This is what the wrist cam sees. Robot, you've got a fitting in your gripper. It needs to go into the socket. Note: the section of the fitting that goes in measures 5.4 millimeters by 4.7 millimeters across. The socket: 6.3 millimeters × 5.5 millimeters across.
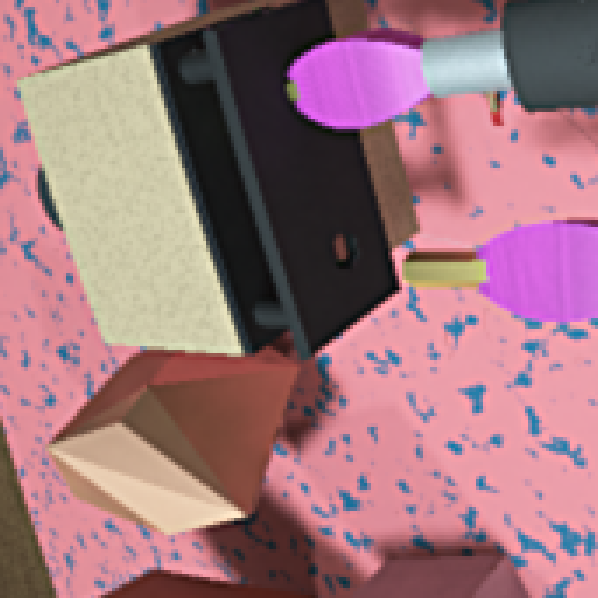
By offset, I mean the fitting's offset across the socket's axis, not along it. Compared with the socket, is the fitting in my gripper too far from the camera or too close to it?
It's too close to the camera.
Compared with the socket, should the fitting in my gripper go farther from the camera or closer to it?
It should go farther from the camera.
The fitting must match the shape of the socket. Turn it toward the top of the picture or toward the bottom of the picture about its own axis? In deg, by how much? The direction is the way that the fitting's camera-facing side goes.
Can't tell exactly from this view: somewhere between 5° up and 33° down. I'd look again from closer, or from another side.
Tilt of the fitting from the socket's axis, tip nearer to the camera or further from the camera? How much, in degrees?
0°
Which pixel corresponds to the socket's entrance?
(345, 251)
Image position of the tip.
(411, 269)
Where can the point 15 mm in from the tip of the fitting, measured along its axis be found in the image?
(498, 269)
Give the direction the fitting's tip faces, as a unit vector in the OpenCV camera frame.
[-0.87, 0.00, 0.49]
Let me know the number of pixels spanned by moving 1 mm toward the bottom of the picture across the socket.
6.2
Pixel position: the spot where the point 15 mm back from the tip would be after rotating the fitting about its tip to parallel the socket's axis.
(498, 269)
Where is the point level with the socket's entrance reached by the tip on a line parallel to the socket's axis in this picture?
(314, 269)
